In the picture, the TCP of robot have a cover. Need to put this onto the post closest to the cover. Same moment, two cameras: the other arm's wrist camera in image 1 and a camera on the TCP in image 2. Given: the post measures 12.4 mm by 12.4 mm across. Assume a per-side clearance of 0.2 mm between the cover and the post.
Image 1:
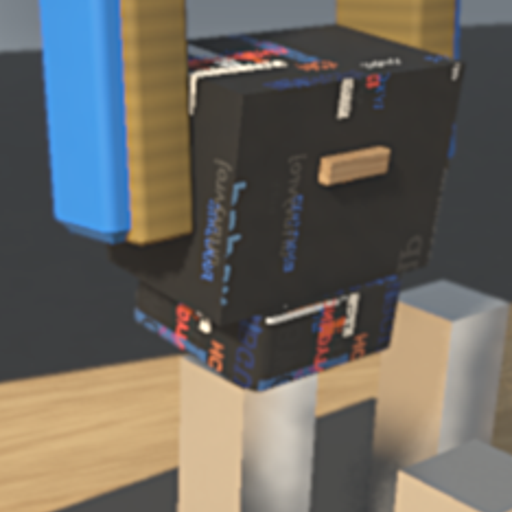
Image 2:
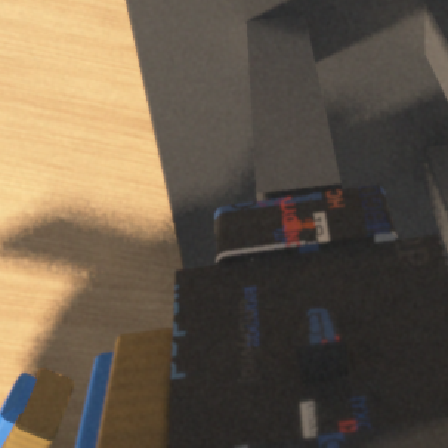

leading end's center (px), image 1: [261, 332]
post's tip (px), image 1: [249, 361]
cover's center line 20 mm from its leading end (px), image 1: [280, 178]
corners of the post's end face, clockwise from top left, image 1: [180, 357], [253, 335], [318, 365], [243, 390]
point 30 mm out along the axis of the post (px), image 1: [258, 125]
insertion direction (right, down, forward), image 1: [-0.01, 0.91, 0.41]
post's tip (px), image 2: [302, 221]
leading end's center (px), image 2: [306, 252]
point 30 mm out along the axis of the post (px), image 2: [324, 387]
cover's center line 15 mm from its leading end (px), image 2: [318, 338]
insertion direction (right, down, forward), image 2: [-0.08, -0.52, 0.85]
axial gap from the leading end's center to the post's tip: 4.6 mm
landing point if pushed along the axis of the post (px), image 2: [303, 232]
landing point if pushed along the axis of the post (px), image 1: [260, 366]
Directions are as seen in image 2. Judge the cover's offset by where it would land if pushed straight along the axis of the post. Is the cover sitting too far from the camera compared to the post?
Yes
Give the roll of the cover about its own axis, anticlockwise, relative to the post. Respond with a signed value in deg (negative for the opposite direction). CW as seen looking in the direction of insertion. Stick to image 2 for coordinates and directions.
1.2
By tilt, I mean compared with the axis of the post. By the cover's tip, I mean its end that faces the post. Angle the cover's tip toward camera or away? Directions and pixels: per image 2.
away
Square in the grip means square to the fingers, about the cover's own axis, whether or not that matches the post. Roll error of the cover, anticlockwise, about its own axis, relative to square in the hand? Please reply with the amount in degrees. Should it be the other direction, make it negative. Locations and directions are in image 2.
-0.1
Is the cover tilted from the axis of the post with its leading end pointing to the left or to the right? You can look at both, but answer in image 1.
left
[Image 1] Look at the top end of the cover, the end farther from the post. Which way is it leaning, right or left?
Right
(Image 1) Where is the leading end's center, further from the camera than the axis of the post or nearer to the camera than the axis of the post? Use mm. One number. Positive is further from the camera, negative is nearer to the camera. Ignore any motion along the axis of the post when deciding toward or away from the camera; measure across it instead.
-1.5
